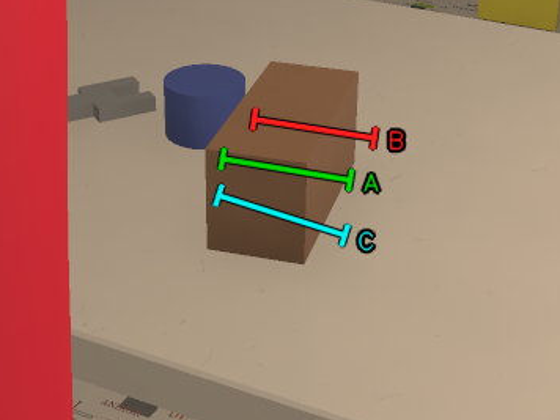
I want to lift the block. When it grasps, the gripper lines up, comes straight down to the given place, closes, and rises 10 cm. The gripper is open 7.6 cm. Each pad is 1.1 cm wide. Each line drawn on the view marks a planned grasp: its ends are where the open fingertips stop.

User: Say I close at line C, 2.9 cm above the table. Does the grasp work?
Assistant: No.
